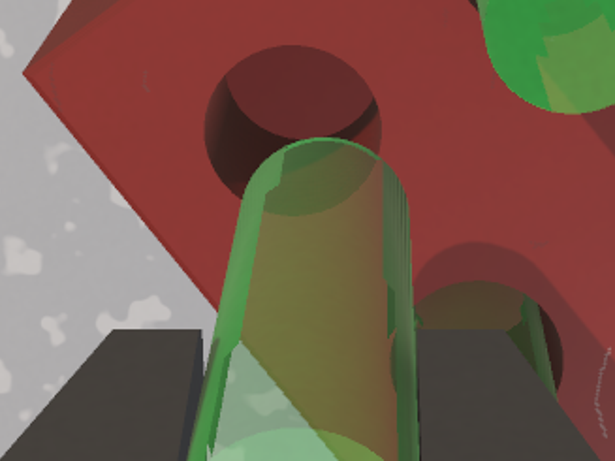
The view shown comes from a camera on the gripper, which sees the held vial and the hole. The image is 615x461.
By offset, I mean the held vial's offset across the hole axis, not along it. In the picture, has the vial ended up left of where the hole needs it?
No

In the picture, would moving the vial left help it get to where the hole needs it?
Yes

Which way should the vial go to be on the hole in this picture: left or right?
left
